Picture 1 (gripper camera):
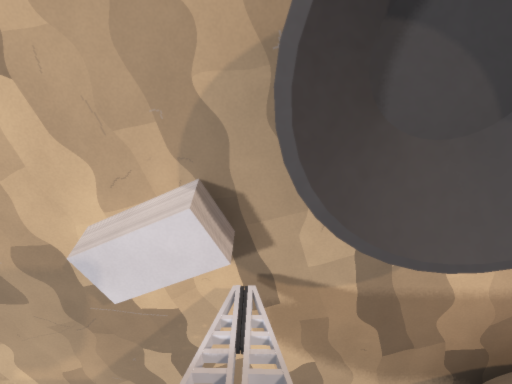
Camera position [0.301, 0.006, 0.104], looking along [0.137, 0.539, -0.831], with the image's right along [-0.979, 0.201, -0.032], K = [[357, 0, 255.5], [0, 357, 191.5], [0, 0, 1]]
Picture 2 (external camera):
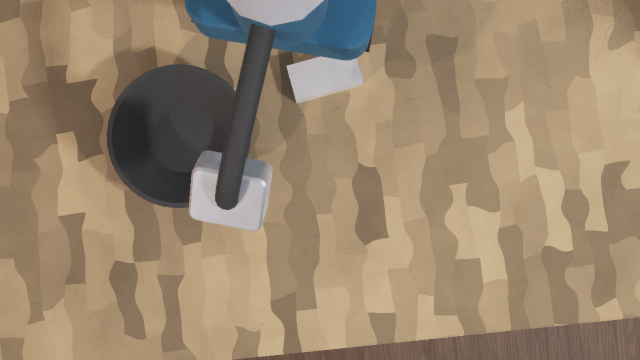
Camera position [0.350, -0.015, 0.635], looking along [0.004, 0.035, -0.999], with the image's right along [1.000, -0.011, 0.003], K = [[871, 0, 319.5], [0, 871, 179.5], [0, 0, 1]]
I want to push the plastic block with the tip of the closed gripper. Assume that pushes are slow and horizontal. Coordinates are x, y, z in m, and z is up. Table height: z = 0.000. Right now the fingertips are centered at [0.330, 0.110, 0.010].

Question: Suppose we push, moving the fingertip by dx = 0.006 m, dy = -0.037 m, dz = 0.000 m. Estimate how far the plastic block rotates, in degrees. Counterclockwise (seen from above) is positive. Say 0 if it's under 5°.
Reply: 38

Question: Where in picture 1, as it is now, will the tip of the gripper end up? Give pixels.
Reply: [201, 216]

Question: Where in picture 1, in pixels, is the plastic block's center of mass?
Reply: [155, 244]

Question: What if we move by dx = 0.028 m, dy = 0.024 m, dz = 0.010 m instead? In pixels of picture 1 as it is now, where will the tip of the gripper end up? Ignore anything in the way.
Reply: [188, 355]

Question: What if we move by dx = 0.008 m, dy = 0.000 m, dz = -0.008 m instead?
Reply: [226, 275]
